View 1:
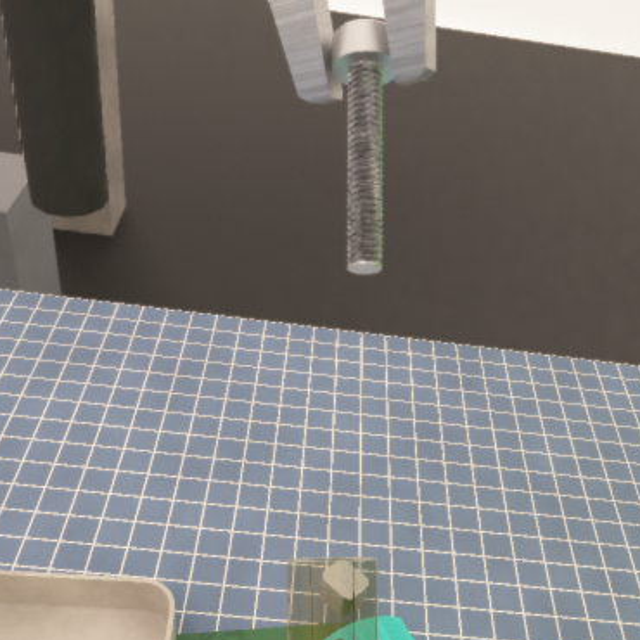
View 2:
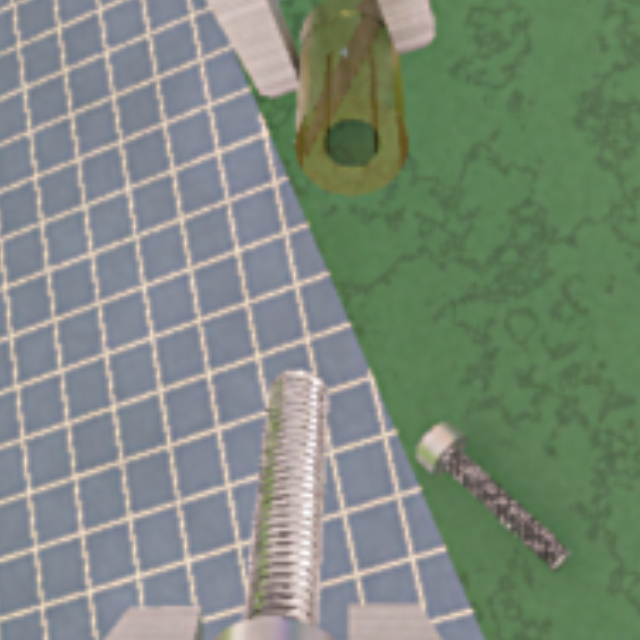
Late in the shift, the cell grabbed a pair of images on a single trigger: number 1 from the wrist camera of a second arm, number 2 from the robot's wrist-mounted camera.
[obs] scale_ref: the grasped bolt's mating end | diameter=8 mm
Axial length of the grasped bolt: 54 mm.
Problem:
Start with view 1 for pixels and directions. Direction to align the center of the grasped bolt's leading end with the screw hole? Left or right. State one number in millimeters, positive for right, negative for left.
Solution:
-8
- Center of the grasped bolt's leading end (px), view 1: [364, 269]
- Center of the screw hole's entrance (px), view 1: [332, 559]
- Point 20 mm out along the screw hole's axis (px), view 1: [330, 463]
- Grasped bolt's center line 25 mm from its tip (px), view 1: [365, 160]
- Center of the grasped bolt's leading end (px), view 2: [298, 394]
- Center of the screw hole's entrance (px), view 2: [351, 145]
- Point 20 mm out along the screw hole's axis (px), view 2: [352, 206]
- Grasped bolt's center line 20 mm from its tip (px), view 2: [290, 498]
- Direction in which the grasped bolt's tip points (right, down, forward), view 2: [0.04, -0.40, 0.92]
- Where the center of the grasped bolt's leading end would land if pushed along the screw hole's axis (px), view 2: [307, 163]
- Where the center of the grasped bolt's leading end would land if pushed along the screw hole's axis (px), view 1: [370, 558]
